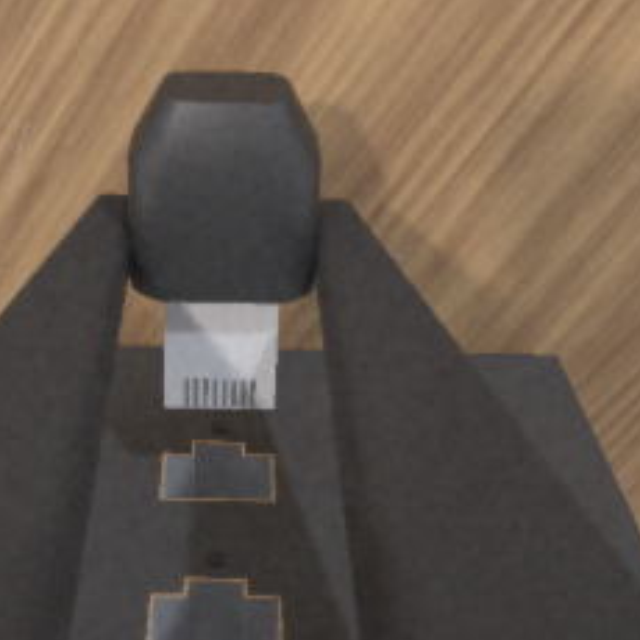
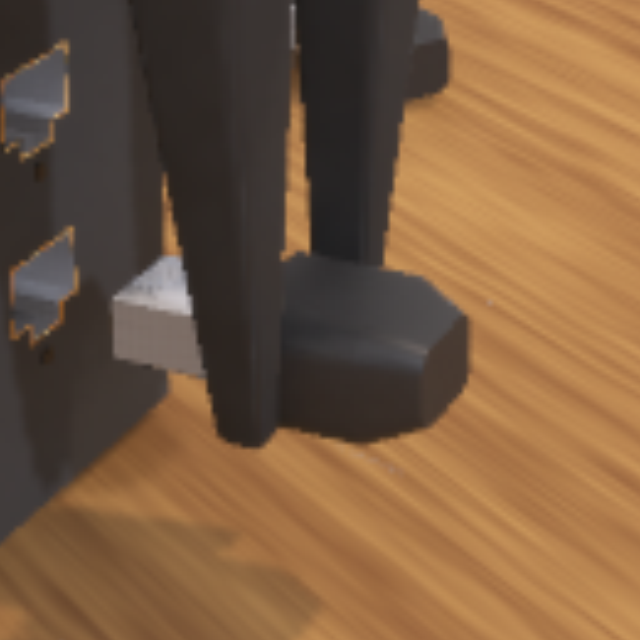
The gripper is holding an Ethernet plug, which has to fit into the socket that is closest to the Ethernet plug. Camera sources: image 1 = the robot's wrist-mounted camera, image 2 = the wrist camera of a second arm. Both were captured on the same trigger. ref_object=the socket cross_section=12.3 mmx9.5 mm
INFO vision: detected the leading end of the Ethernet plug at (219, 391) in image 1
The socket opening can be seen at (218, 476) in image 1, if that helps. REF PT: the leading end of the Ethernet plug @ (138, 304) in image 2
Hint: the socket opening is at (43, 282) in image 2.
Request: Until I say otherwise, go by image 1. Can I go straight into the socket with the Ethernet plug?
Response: Yes. It's lined up and straight, so push it straight in.
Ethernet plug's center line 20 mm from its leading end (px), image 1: (223, 229)
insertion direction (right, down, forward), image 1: [-0.02, 0.90, 0.44]
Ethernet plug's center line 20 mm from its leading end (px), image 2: (309, 341)
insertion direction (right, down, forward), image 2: [-0.90, -0.12, 0.42]
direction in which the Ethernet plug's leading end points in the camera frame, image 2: [-0.90, -0.12, 0.42]
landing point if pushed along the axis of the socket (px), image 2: (43, 284)
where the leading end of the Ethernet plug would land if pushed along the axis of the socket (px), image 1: (218, 475)
